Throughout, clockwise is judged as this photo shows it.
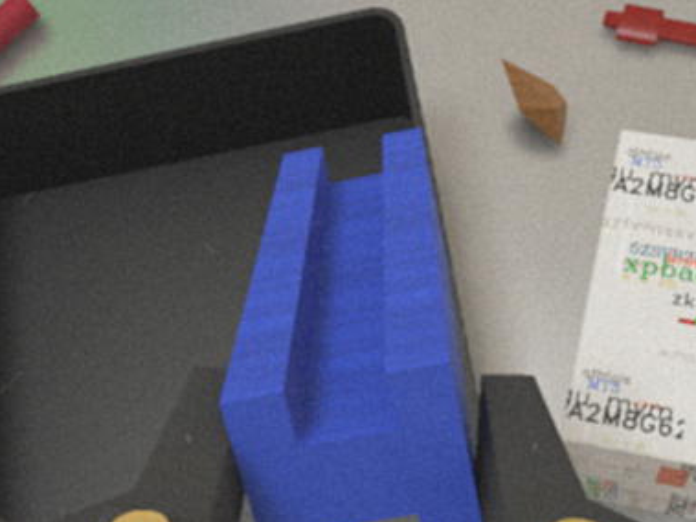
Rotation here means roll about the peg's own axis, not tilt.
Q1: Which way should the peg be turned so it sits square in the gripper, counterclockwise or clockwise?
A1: clockwise
